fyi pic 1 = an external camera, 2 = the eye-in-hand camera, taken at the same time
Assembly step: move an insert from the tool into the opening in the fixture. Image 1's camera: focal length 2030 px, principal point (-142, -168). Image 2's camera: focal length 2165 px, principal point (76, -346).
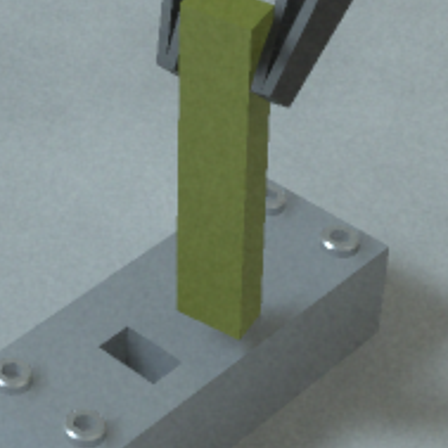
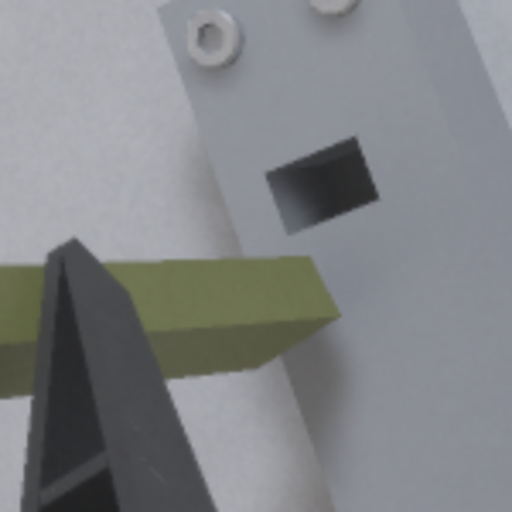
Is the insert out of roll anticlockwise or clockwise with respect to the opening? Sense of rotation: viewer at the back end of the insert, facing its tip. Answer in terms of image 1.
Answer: anticlockwise

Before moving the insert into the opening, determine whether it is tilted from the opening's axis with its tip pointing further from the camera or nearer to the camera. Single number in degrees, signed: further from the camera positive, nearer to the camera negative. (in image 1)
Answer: 5

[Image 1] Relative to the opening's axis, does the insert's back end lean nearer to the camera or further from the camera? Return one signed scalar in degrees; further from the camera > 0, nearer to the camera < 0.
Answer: -5

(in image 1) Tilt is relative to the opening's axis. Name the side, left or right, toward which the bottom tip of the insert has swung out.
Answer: right

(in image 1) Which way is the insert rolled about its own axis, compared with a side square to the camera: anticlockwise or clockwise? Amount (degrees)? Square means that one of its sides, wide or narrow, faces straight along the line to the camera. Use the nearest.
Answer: clockwise, 28 degrees

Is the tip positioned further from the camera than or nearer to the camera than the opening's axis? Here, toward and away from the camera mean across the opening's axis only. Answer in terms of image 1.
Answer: further

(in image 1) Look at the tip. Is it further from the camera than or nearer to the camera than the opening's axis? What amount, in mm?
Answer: further, 4 mm
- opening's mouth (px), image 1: (140, 354)
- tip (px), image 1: (218, 311)
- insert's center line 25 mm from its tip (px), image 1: (221, 184)
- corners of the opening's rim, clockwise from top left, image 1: (98, 346), (127, 326), (183, 362), (153, 384)
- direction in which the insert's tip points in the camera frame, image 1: [0.08, 0.84, 0.54]
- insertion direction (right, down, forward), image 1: [0.02, 0.88, 0.47]
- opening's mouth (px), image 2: (321, 186)
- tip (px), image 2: (283, 312)
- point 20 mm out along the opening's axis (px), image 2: (234, 201)
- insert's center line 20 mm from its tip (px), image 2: (178, 320)
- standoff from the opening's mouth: 6 mm
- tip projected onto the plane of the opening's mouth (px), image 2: (307, 305)
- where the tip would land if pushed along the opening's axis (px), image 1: (216, 342)
